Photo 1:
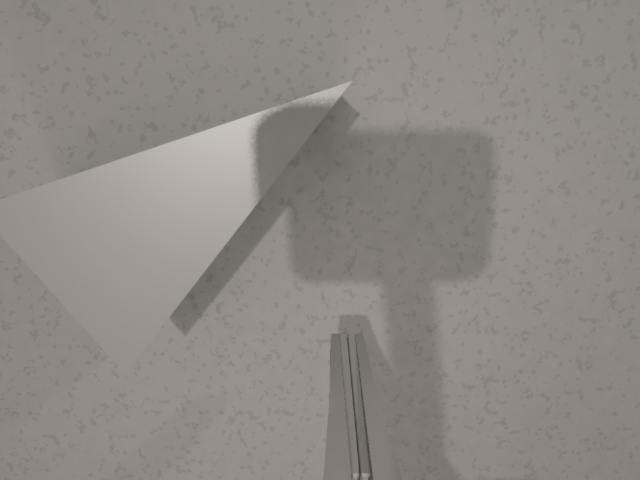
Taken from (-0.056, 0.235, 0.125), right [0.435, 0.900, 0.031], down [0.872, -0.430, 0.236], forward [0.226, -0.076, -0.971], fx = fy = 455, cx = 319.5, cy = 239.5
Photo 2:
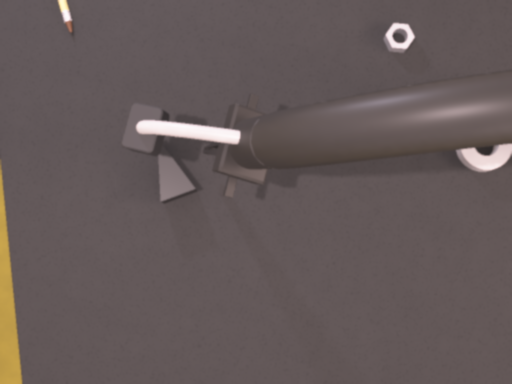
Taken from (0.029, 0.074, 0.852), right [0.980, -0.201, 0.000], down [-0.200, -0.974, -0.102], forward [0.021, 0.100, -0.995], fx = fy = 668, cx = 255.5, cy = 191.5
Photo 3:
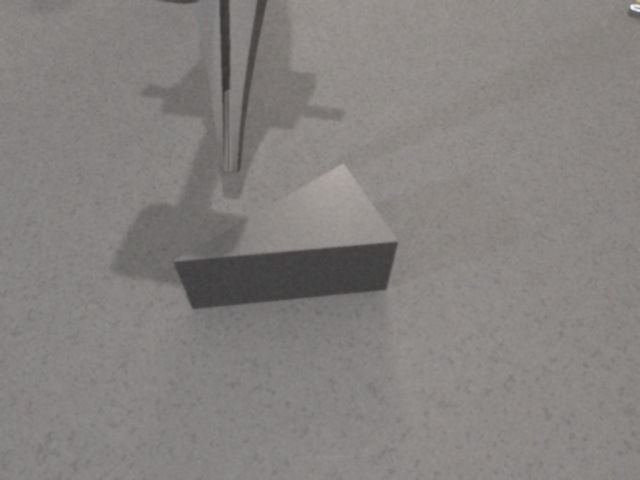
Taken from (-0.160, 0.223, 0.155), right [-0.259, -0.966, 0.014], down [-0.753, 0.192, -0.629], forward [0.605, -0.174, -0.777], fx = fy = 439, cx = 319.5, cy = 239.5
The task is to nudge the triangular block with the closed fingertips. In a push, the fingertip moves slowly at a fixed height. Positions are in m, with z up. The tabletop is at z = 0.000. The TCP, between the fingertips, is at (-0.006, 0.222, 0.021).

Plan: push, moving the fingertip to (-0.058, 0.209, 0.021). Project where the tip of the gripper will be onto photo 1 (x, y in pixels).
(197, 172)

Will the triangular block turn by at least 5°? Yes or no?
Yes

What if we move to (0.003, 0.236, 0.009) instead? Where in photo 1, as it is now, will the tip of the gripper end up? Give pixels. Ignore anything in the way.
(405, 325)

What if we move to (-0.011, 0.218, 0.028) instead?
(327, 341)

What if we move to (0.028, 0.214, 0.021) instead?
(375, 455)
